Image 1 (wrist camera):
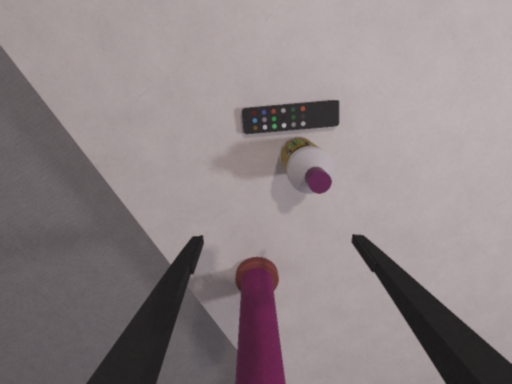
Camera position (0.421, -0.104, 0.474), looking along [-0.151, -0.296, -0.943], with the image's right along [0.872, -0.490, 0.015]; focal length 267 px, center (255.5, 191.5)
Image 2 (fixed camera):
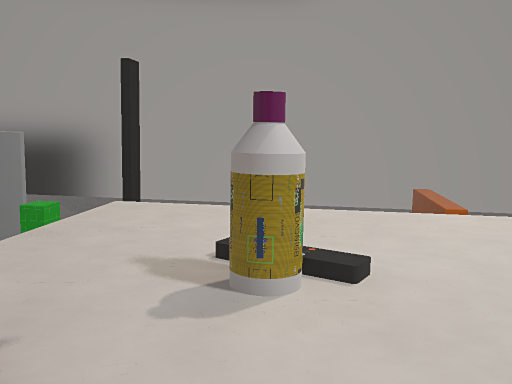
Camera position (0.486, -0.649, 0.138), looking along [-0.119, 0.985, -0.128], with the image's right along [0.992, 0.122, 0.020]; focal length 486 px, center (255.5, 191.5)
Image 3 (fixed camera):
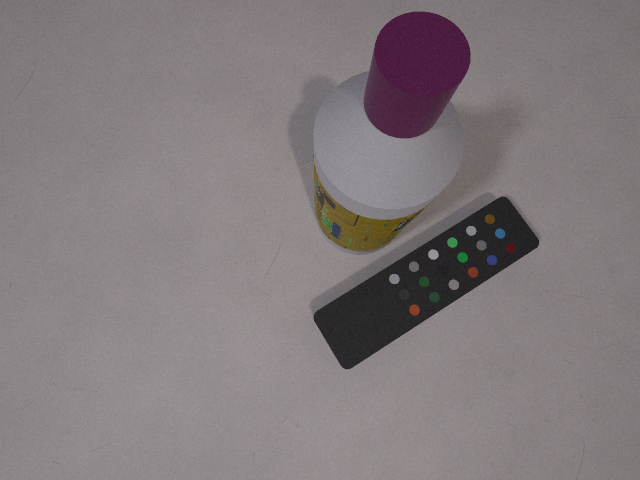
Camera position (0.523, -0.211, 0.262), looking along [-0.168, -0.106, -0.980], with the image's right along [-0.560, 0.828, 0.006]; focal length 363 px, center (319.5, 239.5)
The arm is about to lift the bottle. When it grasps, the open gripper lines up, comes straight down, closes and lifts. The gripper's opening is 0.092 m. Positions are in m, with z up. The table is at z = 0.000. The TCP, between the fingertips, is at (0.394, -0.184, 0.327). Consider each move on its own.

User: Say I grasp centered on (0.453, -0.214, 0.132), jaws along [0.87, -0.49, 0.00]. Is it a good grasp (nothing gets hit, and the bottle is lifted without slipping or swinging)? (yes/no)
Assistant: no

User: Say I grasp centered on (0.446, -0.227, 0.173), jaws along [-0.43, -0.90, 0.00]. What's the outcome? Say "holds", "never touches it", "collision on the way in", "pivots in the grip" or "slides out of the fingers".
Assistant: never touches it

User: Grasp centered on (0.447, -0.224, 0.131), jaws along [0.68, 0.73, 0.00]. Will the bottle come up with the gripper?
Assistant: Yes

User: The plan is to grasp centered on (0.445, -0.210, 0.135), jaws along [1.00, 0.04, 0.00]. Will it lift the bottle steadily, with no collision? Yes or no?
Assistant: No

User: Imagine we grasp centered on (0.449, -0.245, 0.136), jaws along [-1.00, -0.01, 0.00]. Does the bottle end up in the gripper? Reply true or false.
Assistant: false

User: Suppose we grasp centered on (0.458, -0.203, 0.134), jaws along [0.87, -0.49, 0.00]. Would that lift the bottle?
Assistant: No

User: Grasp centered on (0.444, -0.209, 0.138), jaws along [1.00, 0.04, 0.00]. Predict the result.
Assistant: It slips out as the fingers close.
